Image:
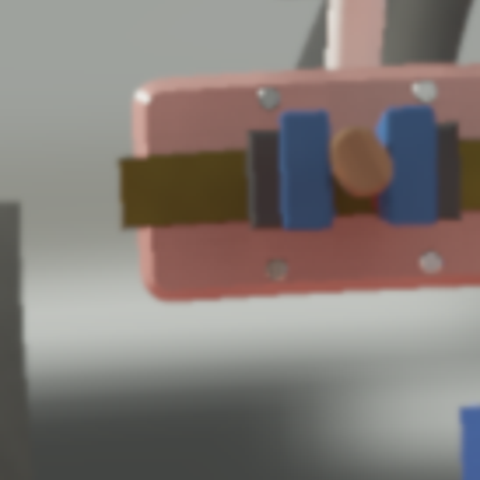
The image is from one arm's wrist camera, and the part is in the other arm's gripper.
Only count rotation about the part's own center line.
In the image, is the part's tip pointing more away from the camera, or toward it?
toward
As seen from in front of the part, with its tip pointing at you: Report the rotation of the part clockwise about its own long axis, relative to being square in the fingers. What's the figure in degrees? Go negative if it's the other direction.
-25
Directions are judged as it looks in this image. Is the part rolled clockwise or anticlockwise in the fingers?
anticlockwise
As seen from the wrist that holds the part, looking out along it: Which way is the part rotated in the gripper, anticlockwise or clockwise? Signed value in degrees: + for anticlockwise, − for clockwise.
-25
